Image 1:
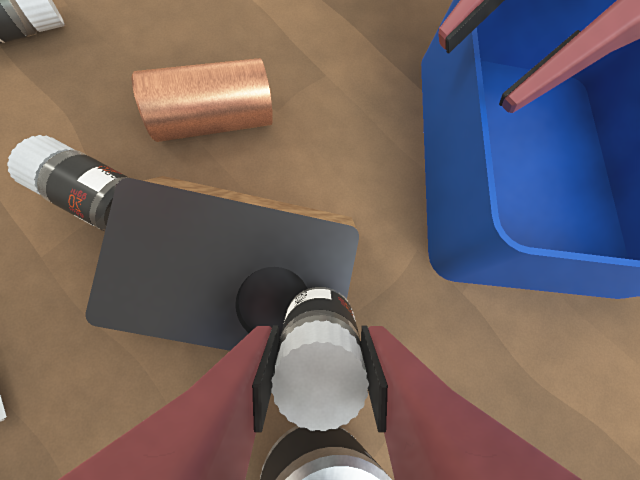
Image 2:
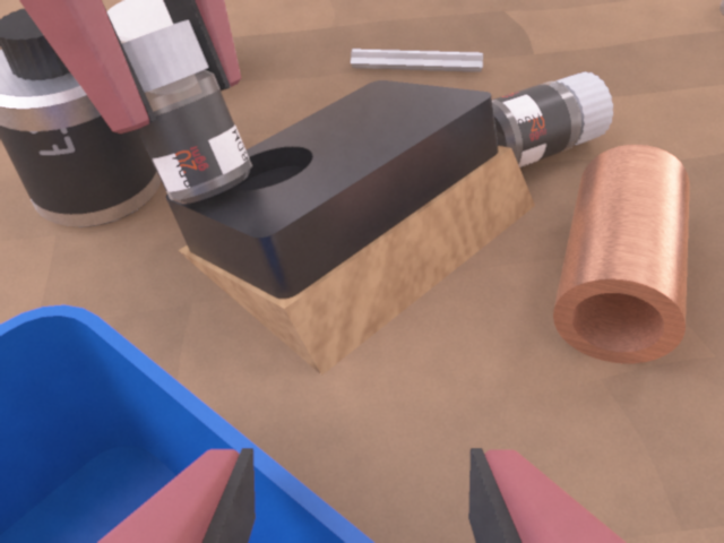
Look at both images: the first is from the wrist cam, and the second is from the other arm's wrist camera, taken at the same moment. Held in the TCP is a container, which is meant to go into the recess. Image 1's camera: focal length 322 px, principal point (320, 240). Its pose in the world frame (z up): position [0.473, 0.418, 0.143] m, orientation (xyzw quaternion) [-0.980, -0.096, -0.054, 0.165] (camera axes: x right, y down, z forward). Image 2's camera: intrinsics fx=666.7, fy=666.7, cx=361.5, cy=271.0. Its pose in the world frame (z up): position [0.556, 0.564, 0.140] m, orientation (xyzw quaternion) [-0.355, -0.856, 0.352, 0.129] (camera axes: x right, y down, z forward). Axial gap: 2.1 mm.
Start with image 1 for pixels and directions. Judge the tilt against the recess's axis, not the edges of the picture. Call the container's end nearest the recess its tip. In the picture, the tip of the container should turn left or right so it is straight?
left

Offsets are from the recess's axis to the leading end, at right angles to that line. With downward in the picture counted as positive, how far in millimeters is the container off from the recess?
+5 mm

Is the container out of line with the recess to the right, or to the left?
right

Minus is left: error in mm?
17 mm

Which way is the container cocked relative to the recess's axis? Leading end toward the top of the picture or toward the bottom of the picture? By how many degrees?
up, 11 degrees

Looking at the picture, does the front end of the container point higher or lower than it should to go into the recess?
higher

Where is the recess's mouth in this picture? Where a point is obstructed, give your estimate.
(273, 304)

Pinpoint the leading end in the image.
(320, 317)

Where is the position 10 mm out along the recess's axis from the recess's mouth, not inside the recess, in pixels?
(271, 309)

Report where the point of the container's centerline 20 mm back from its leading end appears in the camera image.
(320, 343)

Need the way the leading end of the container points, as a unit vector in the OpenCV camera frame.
[0.00, -0.15, 0.99]

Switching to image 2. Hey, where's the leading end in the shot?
(214, 187)

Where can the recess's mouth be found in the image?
(267, 167)

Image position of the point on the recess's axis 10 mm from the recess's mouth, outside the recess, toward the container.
(256, 135)

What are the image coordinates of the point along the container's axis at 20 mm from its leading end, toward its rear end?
(182, 118)

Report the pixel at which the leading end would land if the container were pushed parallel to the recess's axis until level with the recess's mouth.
(216, 194)

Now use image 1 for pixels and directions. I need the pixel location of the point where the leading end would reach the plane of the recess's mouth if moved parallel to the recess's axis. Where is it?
(319, 315)
